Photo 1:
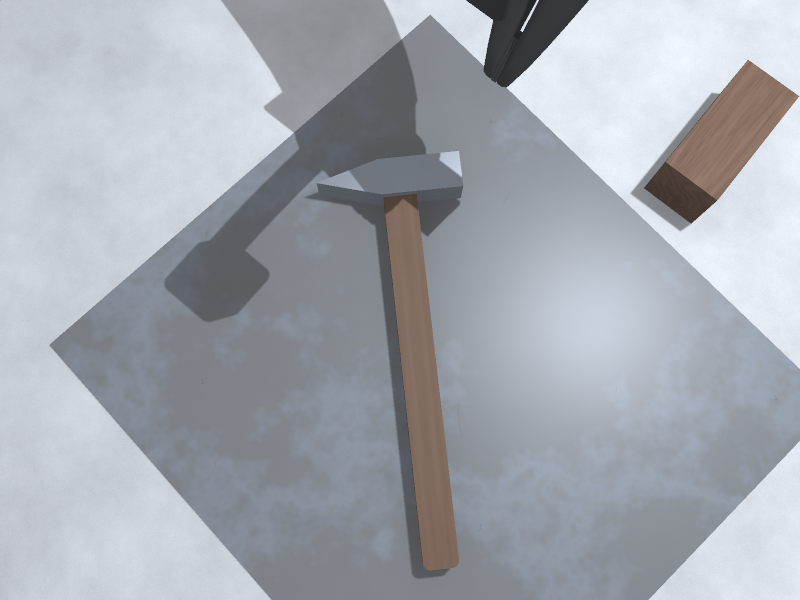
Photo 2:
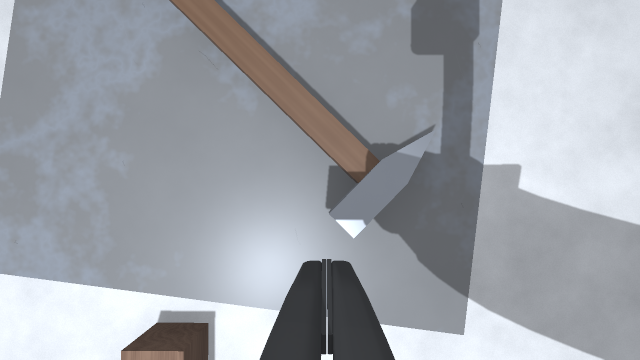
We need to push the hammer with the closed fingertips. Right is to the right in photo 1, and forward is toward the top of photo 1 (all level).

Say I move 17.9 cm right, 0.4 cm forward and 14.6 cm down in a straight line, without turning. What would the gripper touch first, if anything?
The block
